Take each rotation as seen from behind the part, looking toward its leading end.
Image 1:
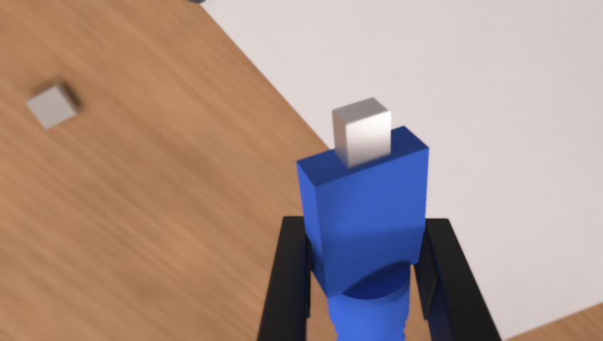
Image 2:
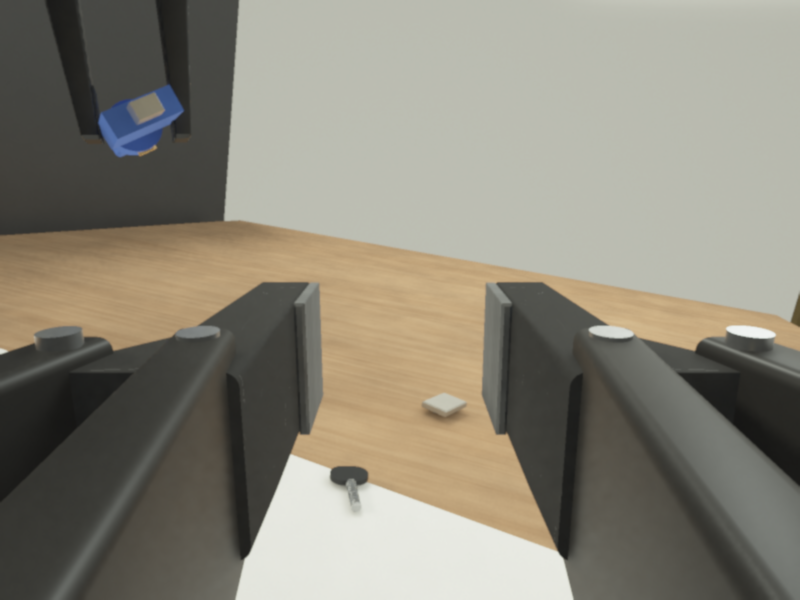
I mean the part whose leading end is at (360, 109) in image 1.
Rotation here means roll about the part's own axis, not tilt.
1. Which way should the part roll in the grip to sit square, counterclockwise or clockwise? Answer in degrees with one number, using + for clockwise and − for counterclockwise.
-24
